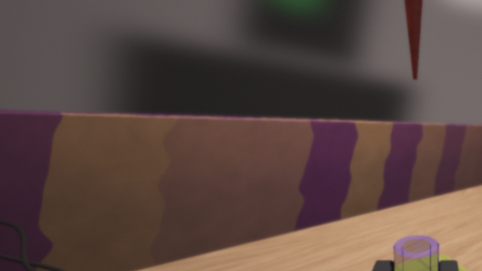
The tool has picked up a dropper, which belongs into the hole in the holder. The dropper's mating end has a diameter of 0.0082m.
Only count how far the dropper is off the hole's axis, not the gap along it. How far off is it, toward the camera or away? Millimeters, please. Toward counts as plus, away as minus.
+1.9 mm
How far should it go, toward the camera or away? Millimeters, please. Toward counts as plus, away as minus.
-1.9 mm
